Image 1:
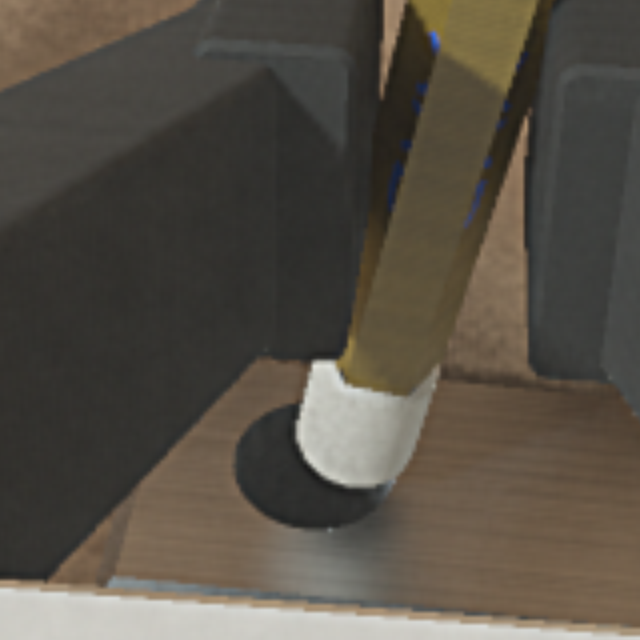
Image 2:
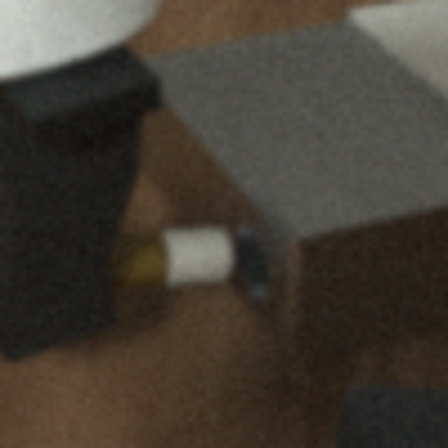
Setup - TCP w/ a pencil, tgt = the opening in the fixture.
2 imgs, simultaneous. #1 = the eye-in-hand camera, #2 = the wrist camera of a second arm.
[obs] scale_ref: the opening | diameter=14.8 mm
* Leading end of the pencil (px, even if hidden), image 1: (354, 440)
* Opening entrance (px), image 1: (314, 462)
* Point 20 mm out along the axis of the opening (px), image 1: (333, 294)
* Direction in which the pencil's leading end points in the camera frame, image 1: [-0.22, 0.79, 0.57]
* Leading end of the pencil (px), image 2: (225, 254)
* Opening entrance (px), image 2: (252, 262)
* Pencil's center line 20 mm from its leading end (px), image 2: (127, 260)
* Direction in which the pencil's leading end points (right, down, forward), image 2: [0.98, -0.09, 0.19]
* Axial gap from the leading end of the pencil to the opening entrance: 0.43 cm
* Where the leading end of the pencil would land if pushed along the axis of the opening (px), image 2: (245, 249)
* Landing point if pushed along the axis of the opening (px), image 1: (349, 474)
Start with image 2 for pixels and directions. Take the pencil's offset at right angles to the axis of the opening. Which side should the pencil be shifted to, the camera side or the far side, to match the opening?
The camera side, 2.1 mm.
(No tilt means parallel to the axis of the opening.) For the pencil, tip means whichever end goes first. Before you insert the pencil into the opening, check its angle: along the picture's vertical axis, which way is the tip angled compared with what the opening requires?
Down
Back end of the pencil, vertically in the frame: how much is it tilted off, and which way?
9°, up
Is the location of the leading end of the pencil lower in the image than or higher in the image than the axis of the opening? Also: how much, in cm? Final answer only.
Higher, 0.27 cm
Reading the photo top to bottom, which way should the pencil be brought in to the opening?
Toward the bottom
